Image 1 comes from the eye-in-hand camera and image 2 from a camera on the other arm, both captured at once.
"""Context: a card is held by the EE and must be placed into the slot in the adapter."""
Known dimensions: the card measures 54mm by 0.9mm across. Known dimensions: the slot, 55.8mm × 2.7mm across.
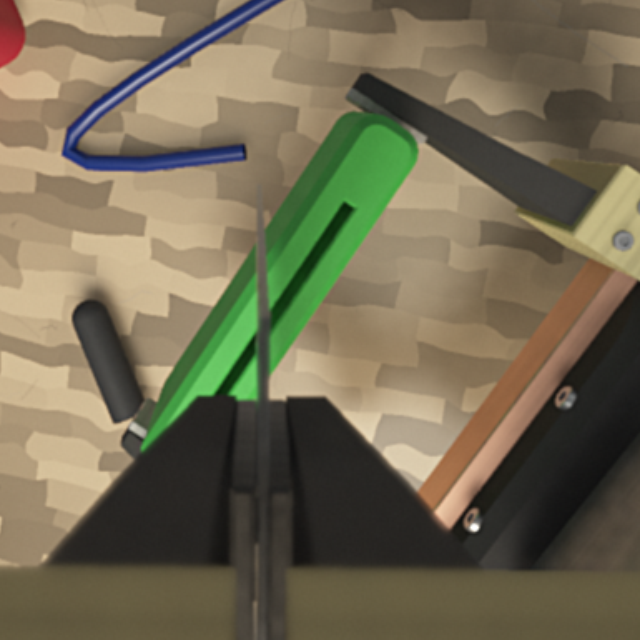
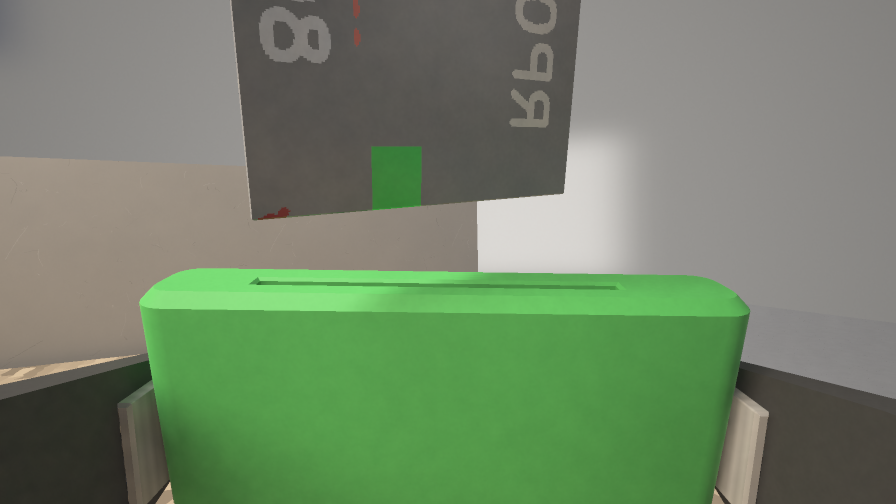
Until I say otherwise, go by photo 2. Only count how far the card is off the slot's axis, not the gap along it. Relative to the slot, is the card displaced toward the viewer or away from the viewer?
Away from the viewer
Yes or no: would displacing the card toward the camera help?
Yes
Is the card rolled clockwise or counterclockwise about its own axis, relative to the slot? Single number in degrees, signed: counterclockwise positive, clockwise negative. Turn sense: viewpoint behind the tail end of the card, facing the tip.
32.8
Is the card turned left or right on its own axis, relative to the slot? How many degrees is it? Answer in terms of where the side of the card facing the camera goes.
right, 32.8°
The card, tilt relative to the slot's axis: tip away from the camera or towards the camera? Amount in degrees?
away, 0.4°
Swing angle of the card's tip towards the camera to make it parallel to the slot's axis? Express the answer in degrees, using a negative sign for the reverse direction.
0.4
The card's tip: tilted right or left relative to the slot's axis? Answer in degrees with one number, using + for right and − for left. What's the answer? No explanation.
-0.3
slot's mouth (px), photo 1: (273, 316)
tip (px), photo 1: (258, 325)
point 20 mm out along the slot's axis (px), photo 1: (275, 348)
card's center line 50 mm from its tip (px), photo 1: (260, 443)
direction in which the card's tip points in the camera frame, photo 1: [0.00, -0.16, 0.99]
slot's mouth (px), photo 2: (438, 283)
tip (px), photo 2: (438, 204)
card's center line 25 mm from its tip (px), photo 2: (440, 27)
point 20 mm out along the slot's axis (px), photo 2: (439, 150)
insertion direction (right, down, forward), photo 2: [-0.02, 0.97, 0.26]
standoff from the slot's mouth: 11.7 mm
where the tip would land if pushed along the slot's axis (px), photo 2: (437, 276)
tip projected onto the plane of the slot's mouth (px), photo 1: (259, 308)
